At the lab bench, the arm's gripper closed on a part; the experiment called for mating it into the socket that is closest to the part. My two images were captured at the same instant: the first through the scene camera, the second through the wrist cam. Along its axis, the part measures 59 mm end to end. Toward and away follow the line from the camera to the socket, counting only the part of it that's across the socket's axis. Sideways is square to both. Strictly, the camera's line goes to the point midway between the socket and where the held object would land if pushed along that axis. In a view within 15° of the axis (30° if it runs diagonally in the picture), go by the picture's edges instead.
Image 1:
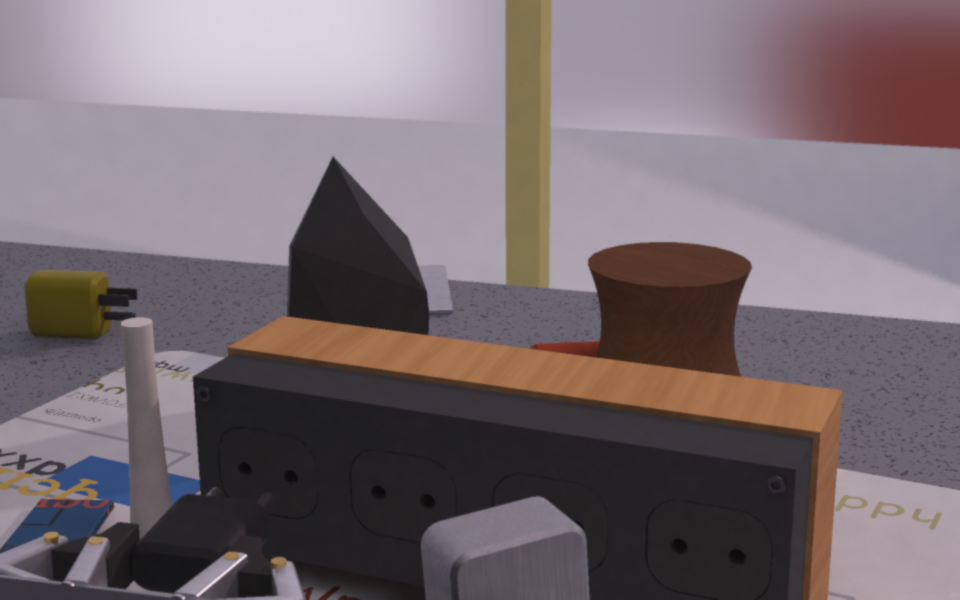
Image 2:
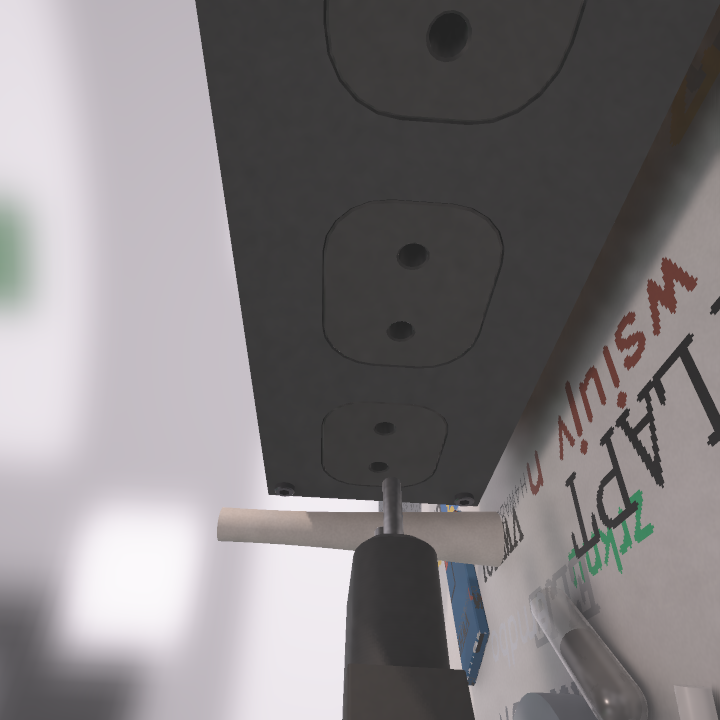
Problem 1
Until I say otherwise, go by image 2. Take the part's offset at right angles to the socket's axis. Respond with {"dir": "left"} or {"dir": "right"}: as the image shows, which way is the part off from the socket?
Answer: {"dir": "right"}
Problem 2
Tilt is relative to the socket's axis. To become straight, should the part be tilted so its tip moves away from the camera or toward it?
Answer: It should be tilted so its tip moves toward the camera.
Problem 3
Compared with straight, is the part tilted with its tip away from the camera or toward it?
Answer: It's tilted with its tip away from the camera.
